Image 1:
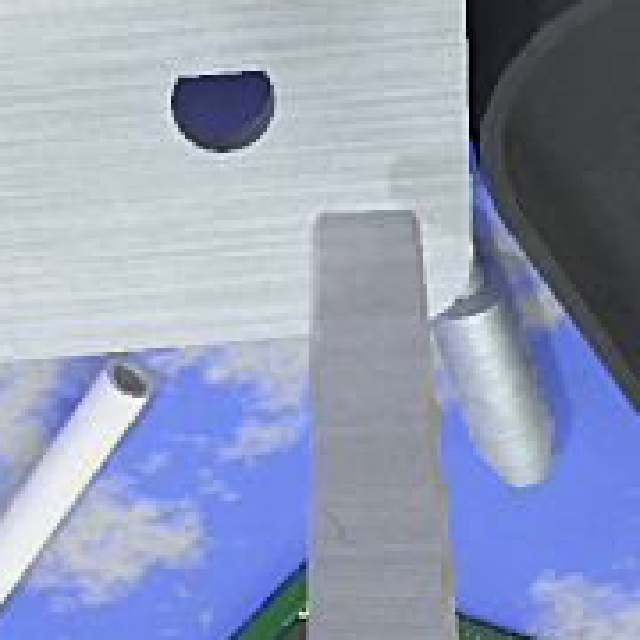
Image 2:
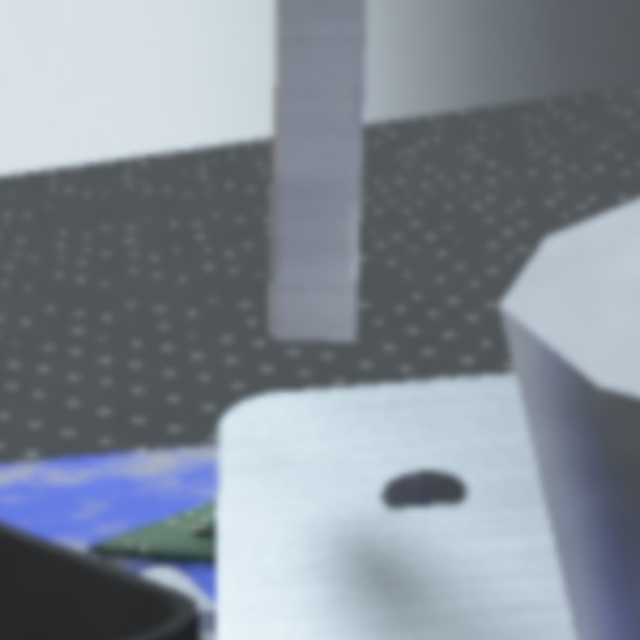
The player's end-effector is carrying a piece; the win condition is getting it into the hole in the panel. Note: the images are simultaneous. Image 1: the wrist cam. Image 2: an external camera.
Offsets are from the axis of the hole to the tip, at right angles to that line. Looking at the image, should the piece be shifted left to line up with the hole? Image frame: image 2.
No
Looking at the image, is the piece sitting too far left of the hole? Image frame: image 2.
Yes
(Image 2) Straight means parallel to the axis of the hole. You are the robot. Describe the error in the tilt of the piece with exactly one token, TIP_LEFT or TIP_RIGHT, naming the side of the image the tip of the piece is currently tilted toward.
TIP_LEFT
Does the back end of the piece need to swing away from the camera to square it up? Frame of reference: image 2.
No
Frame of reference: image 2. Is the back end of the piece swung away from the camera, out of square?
Yes
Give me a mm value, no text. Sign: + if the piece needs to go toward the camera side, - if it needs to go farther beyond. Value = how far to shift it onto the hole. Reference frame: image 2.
8.1
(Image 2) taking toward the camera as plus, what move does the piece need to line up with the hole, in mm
+8.1 mm
